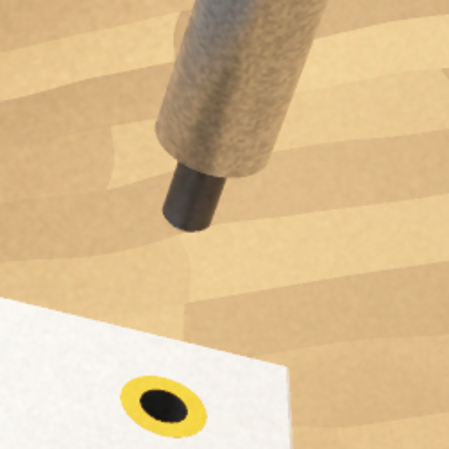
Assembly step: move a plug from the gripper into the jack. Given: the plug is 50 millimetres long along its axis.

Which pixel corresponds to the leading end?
(184, 221)

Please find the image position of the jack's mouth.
(163, 406)

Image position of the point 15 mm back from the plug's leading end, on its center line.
(223, 109)

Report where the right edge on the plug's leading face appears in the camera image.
(201, 227)

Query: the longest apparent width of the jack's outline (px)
50

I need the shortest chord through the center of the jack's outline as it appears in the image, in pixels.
31

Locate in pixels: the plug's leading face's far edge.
(188, 211)

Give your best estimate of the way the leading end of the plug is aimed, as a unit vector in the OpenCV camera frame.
[-0.22, 0.72, 0.66]

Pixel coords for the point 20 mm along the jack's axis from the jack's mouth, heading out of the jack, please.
(216, 273)

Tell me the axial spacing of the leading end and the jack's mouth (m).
0.0262

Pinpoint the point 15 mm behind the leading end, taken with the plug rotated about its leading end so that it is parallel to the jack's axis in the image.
(227, 107)

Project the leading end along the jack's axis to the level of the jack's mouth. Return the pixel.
(117, 398)

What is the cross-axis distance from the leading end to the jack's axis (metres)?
0.0056
